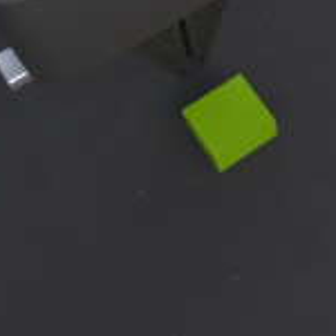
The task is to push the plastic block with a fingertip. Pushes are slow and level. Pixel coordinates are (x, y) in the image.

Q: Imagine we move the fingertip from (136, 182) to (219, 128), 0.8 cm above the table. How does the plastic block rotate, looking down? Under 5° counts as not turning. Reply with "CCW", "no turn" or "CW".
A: no turn
